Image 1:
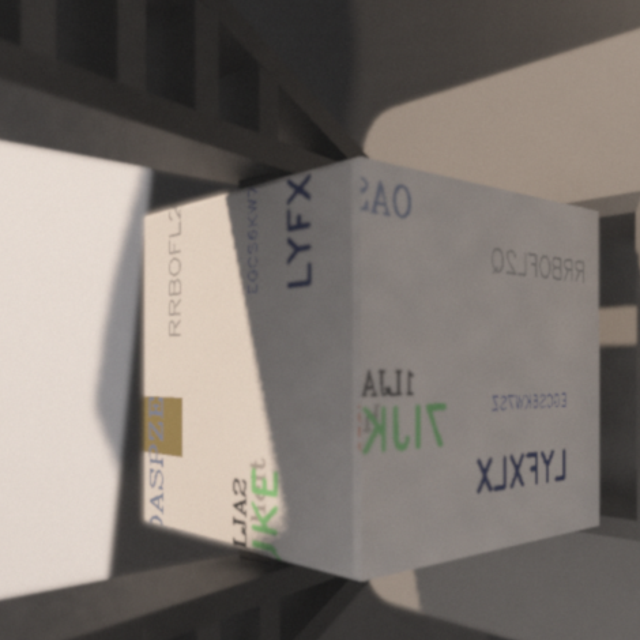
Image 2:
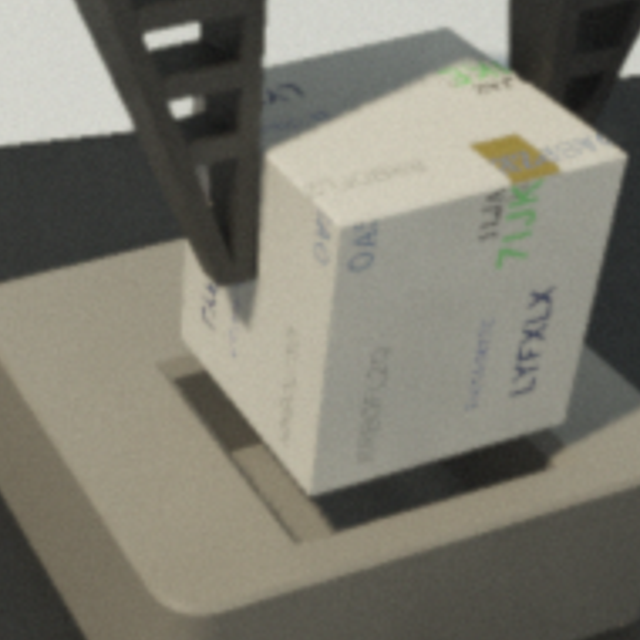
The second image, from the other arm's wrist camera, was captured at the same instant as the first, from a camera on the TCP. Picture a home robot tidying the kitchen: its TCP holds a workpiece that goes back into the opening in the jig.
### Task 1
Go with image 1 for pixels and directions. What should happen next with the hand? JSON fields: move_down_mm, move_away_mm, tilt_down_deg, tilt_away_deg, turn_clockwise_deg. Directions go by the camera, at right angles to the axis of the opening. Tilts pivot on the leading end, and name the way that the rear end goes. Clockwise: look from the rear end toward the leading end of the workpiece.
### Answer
{"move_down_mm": -0.2, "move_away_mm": -0.1, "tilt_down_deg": 0, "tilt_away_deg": 0, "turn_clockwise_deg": 0}
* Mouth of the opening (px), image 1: [498, 366]
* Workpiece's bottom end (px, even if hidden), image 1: [475, 368]
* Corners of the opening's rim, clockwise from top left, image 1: [397, 244], [627, 209], [628, 523], [397, 489]
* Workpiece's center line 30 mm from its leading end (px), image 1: [303, 369]
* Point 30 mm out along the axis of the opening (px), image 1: [338, 366]
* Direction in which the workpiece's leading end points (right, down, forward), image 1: [0.75, 0.00, 0.66]
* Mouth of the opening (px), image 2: [358, 409]
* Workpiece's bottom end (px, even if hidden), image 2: [364, 381]
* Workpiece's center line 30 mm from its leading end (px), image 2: [390, 185]
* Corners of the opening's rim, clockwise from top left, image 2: [172, 367], [405, 305], [559, 455], [302, 531]
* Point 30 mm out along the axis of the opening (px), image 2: [382, 219]
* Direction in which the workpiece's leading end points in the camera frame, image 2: [0.05, 0.76, 0.65]
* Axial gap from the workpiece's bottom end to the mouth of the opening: 0.0049 m
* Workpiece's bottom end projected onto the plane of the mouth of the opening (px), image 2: [360, 409]
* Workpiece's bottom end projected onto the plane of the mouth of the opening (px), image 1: [497, 368]
